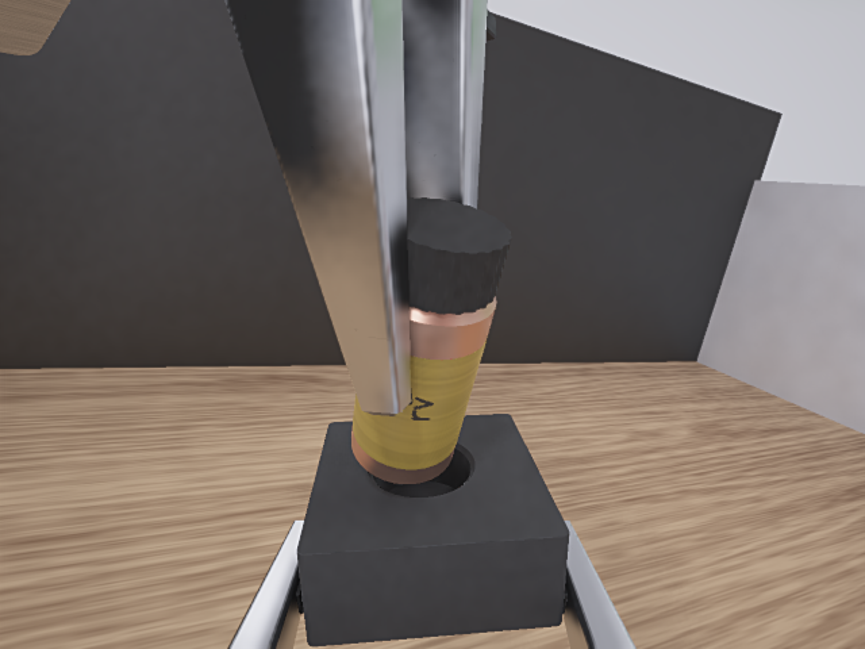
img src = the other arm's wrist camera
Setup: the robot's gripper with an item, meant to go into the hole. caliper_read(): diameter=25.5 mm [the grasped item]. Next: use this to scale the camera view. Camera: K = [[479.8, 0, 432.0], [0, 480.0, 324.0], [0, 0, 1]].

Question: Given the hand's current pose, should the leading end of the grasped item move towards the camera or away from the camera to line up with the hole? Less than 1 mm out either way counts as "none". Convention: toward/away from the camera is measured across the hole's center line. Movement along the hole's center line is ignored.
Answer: Away

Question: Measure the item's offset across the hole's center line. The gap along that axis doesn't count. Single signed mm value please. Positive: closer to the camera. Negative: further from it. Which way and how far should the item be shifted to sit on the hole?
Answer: -7.0

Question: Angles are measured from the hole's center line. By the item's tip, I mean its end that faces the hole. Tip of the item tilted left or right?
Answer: Left

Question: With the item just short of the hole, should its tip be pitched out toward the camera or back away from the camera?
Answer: Out toward the camera
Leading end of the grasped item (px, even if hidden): (401,446)
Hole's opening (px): (421,463)
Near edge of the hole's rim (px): (423,494)
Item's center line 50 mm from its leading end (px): (436,270)
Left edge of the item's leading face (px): (358,443)
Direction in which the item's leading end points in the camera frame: [-0.17, 0.82, 0.55]
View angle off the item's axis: 42°
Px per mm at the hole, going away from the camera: 2.1
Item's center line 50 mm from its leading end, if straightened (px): (394,245)
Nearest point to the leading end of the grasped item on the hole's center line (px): (420,431)
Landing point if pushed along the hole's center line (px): (403,479)
